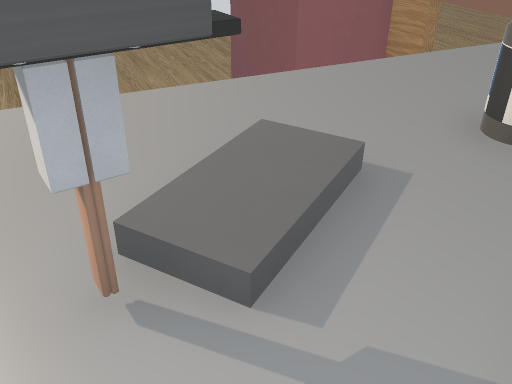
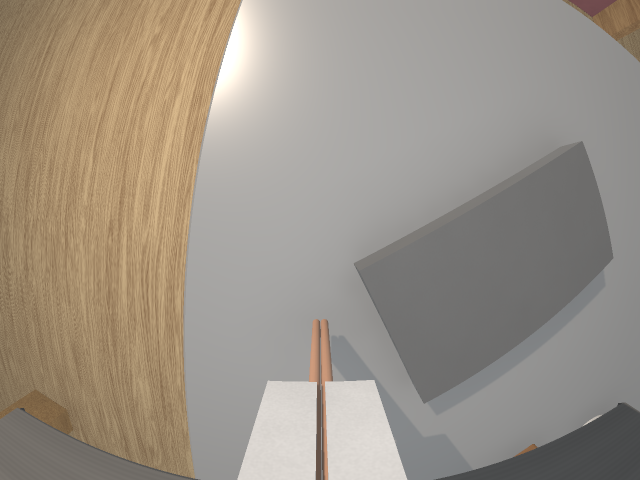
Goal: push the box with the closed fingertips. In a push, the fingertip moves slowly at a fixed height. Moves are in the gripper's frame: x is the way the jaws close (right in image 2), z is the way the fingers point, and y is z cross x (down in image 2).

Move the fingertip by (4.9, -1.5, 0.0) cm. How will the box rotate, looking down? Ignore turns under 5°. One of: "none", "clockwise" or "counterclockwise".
none

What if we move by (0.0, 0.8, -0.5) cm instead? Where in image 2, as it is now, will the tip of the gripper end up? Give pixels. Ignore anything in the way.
(320, 353)

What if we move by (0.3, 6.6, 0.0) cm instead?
(326, 437)

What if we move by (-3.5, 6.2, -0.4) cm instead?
(257, 435)

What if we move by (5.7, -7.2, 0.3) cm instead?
(439, 178)

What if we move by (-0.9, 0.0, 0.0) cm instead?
(300, 334)
